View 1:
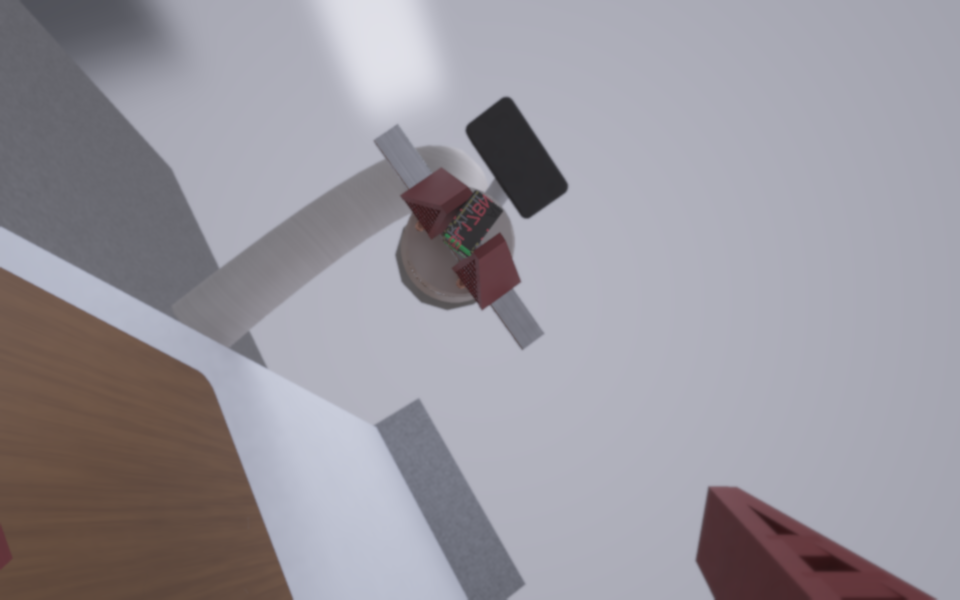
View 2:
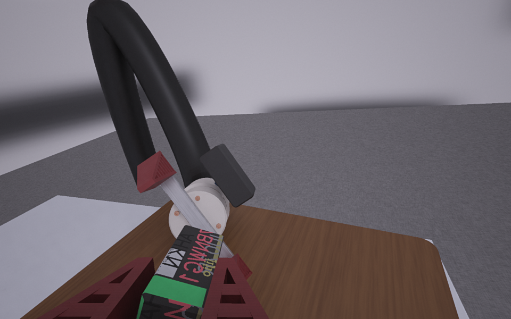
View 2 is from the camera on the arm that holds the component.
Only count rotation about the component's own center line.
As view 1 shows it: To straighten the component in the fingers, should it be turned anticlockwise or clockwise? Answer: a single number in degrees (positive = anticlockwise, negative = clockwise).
-18

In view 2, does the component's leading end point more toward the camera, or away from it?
Away
